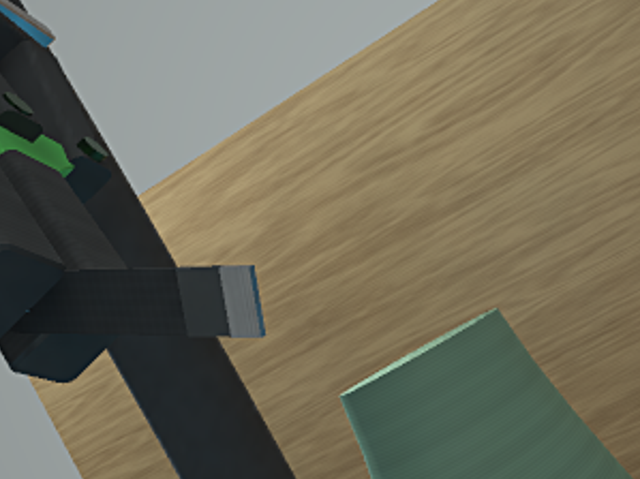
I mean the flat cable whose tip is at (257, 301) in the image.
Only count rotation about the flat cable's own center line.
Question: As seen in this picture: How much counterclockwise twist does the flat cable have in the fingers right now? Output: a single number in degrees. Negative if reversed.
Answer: 31.5

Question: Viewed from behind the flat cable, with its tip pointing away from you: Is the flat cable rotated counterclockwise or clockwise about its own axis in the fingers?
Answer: clockwise

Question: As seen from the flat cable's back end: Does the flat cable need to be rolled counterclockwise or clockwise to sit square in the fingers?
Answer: counterclockwise
